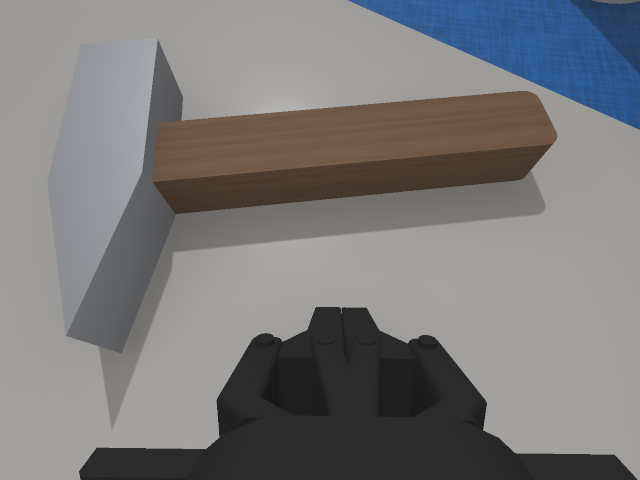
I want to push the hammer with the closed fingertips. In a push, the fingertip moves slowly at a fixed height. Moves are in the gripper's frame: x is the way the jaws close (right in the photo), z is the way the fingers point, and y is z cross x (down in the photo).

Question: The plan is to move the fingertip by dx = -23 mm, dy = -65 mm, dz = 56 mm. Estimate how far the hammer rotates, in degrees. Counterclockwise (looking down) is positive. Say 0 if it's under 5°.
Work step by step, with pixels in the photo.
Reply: The push goes from (340, 334) to (283, 128).
In the photo, it goes mostly up.
The center of mass is at (142, 158). Projected to the push's height, it's at (147, 166).
The push's line passes right of the center of mass.
Pushing up, right of the center of mass, turns it counterclockwise.
Answer: 31
